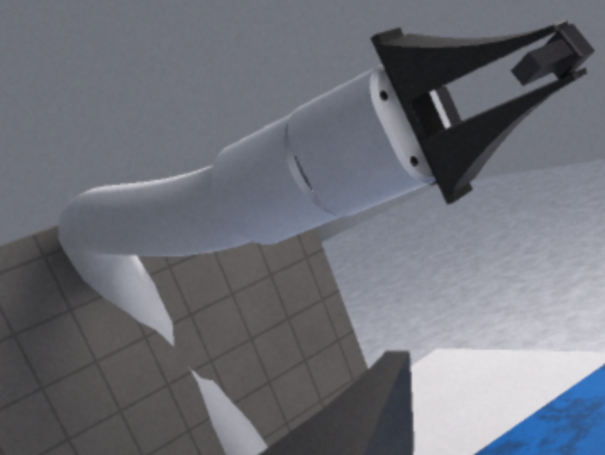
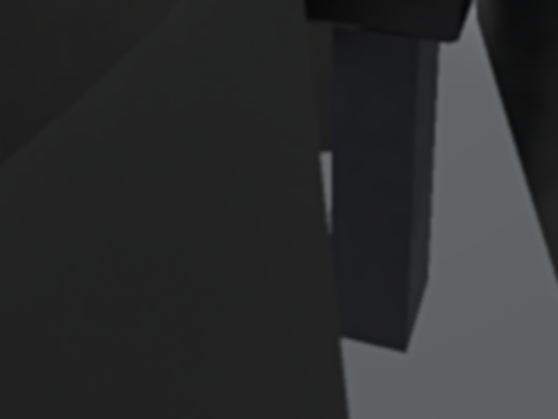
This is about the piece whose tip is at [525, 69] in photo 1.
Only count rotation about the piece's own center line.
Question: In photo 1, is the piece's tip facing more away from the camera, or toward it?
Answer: Toward
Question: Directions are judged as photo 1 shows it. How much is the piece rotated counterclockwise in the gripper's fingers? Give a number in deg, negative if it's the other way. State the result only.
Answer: 19.4
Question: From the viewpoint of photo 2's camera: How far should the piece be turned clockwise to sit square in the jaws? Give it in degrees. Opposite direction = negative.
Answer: -19.4
